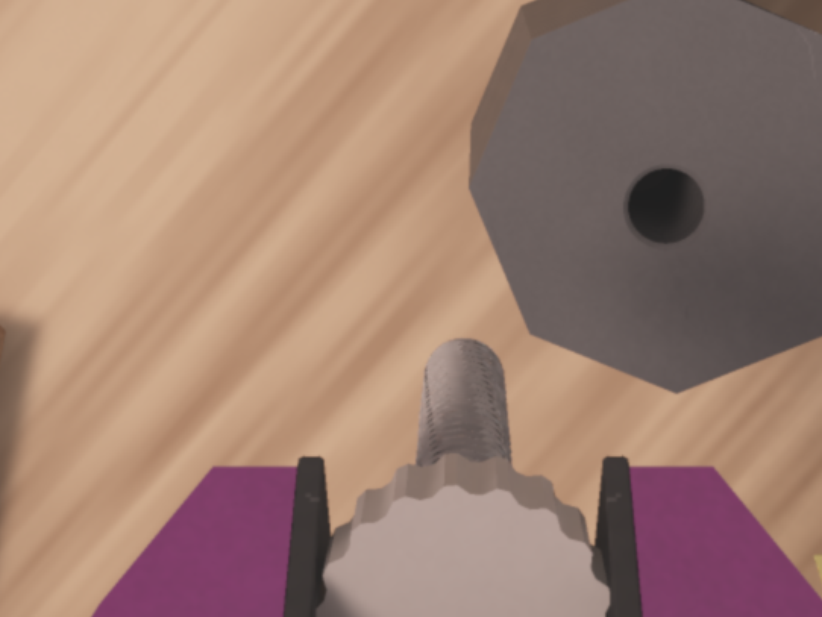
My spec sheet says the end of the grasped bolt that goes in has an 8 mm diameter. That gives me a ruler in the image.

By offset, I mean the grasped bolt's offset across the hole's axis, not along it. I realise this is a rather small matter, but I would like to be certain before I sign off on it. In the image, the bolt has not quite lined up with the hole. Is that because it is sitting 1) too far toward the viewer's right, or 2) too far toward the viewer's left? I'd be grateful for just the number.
2
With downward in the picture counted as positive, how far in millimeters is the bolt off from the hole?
+8.6 mm
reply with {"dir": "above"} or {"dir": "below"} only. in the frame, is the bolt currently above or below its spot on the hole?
{"dir": "below"}
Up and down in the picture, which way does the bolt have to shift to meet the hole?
Up
